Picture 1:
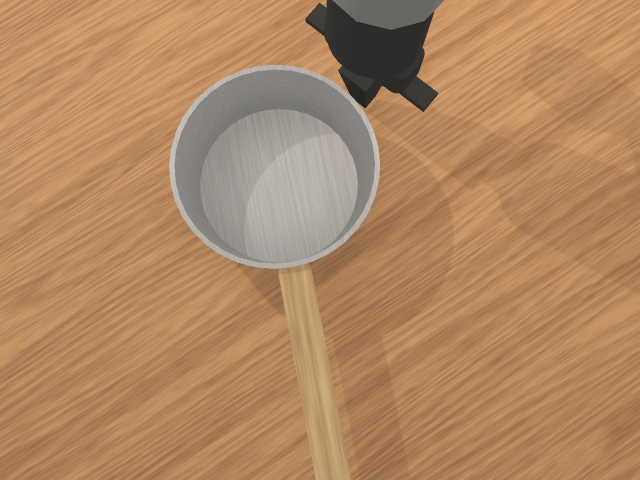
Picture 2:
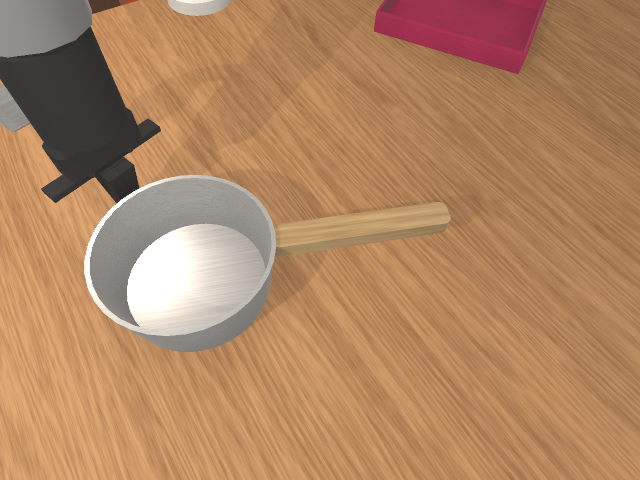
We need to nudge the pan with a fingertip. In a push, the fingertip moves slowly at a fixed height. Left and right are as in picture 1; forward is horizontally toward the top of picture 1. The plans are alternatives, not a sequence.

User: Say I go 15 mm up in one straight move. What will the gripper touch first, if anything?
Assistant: Nothing

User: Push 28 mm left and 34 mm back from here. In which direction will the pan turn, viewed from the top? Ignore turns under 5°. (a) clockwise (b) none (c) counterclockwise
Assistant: b

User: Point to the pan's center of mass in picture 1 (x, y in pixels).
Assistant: (280, 191)

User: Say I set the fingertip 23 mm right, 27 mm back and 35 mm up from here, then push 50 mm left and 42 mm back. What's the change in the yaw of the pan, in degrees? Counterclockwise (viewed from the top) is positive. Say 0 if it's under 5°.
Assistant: -8

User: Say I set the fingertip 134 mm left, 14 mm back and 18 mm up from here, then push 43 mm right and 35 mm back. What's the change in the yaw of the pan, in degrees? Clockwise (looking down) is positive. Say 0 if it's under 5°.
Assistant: 0

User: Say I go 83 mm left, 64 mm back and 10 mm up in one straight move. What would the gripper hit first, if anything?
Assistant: The pan
